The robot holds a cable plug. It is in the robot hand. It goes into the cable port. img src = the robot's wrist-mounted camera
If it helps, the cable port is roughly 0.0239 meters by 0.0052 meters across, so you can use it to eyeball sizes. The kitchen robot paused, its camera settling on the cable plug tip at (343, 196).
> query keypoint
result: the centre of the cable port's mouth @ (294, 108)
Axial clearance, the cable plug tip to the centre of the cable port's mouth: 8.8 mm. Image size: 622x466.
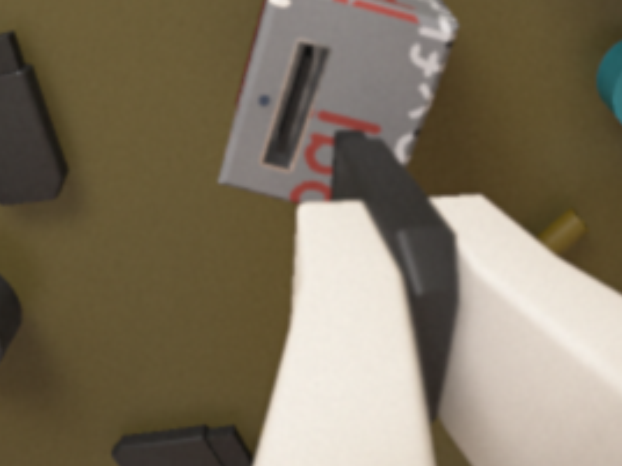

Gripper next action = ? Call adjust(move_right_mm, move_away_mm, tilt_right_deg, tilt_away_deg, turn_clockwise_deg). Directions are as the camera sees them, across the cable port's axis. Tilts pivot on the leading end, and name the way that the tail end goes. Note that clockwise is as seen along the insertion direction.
adjust(-8.2, -12.6, -9, 8, 14)
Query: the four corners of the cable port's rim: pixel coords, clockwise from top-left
(299, 40), (329, 48), (289, 170), (261, 162)
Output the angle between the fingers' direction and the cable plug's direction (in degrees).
0
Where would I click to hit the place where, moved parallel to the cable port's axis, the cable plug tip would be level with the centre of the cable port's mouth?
(342, 171)
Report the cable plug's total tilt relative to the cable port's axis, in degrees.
12
